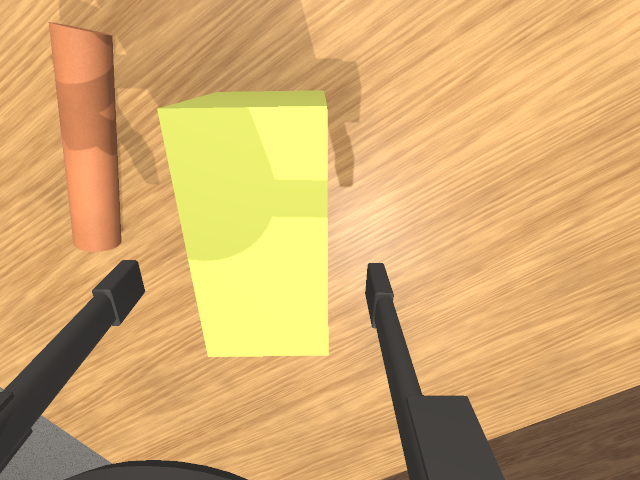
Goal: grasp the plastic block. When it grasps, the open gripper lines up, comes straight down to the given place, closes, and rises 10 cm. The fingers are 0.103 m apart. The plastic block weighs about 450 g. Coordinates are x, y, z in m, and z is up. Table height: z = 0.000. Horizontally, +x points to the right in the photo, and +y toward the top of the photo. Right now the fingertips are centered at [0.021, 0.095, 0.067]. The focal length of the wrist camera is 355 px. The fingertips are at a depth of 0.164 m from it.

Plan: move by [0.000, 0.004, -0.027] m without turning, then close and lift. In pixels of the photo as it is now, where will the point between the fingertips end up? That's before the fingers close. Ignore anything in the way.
[263, 243]

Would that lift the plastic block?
Yes.
